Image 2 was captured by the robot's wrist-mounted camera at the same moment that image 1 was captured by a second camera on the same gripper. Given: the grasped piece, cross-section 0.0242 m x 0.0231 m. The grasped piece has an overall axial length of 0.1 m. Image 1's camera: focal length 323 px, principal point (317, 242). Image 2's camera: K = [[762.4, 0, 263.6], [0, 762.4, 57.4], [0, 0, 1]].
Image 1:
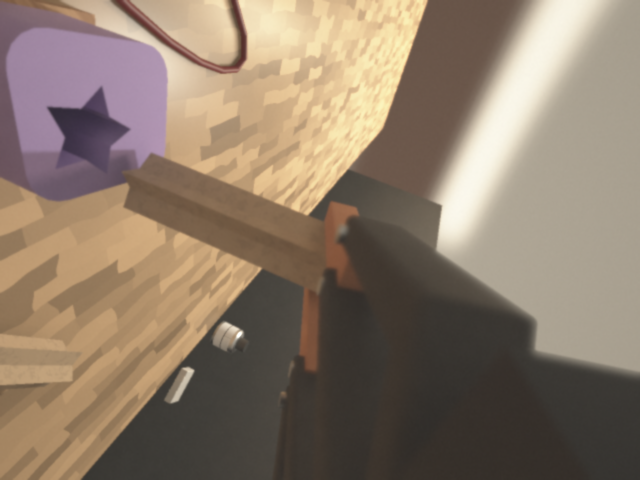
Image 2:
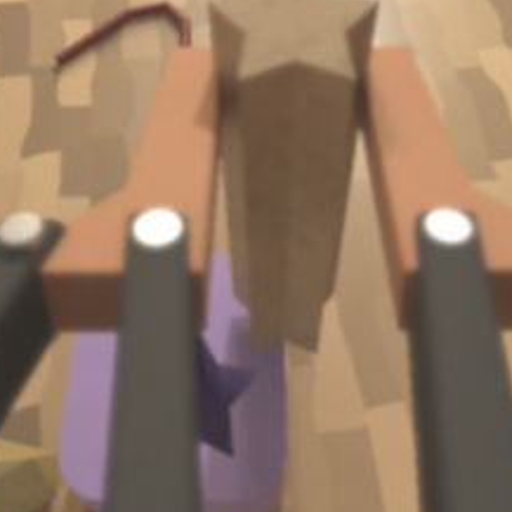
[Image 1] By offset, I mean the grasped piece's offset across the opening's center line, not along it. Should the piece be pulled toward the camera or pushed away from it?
pulled
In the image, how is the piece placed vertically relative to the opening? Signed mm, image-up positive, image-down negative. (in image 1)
-8.7 mm
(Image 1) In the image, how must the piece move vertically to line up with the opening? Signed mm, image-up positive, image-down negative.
+8.7 mm
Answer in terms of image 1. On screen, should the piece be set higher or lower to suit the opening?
higher
